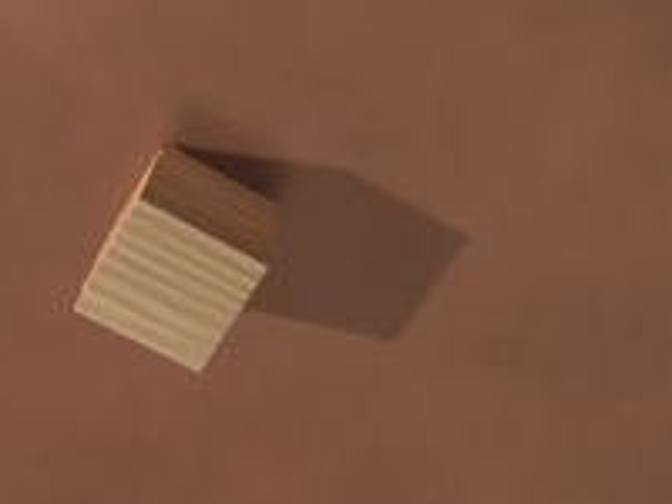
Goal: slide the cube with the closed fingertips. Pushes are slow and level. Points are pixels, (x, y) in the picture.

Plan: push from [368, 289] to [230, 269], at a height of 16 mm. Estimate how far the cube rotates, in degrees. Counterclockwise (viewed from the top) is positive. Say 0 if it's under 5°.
0
